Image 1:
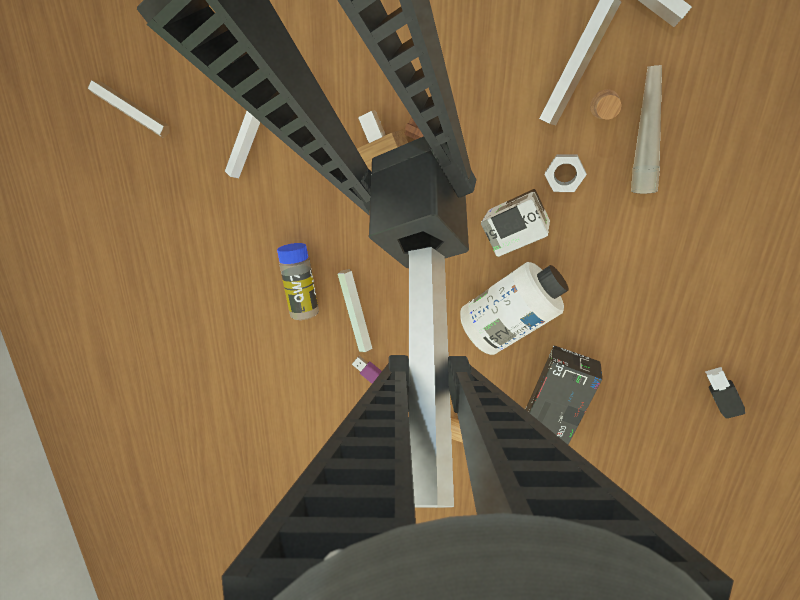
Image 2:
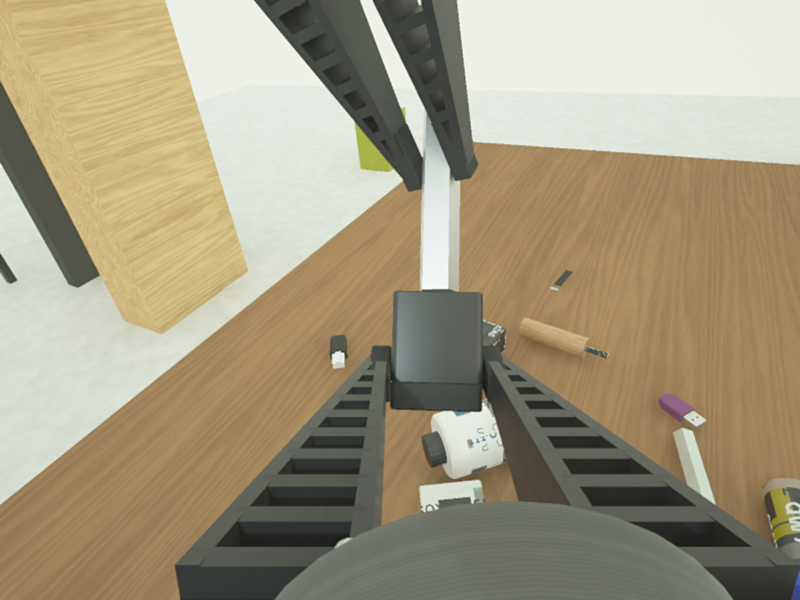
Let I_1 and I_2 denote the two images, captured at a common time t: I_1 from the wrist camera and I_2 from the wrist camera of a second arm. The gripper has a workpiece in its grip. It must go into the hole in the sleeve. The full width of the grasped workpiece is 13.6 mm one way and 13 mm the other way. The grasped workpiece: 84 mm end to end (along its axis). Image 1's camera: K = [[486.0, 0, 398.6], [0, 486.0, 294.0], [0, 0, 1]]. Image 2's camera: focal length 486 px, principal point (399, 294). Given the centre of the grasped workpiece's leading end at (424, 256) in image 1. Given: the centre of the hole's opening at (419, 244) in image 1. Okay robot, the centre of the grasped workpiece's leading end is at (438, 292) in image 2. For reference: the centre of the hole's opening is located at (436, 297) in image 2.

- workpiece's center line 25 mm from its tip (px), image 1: (426, 319)
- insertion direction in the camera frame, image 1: [0.01, -0.90, 0.43]
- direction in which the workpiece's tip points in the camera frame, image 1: [0.01, -0.91, 0.42]
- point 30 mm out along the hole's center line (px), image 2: (438, 210)
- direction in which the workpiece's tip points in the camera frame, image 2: [-0.03, 0.99, -0.15]
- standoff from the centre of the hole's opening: 2.5 mm
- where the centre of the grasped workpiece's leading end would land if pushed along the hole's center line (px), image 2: (437, 299)
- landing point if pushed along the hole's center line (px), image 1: (424, 250)
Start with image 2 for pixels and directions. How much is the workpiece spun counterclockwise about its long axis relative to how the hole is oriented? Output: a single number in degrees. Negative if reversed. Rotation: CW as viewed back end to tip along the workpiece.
-11
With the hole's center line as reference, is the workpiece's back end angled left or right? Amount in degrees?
0°
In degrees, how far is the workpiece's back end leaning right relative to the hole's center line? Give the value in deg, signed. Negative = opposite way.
0
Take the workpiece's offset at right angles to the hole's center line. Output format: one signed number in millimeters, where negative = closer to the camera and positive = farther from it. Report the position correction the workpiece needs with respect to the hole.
-4.4
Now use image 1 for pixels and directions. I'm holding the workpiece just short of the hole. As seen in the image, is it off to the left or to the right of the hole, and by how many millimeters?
To the right, 1.7 mm
